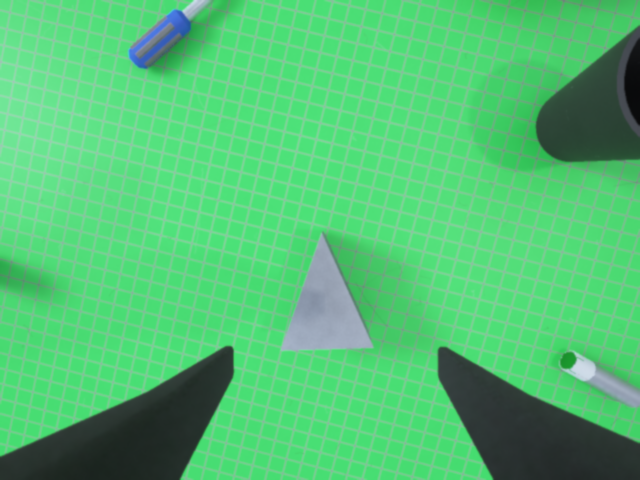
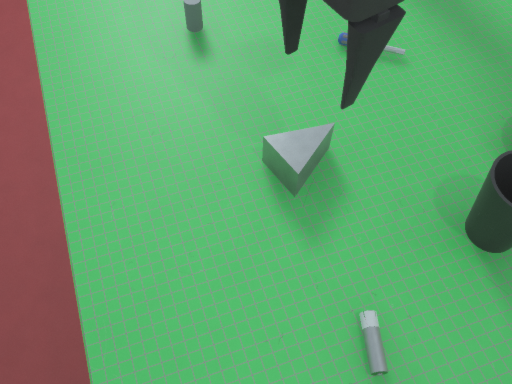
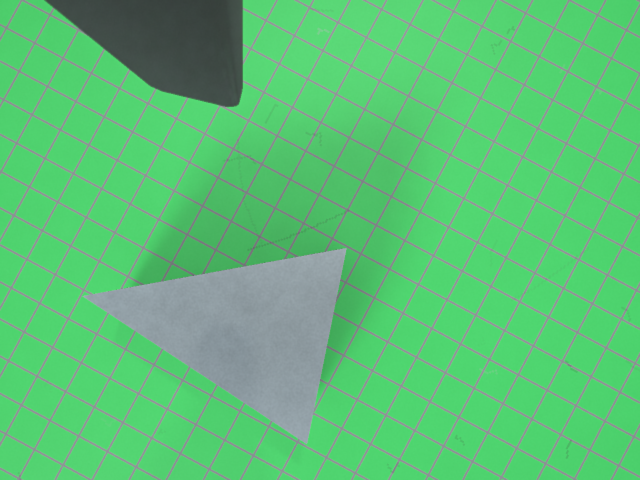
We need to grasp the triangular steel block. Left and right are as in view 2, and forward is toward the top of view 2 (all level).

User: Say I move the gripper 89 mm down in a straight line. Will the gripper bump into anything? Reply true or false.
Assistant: false
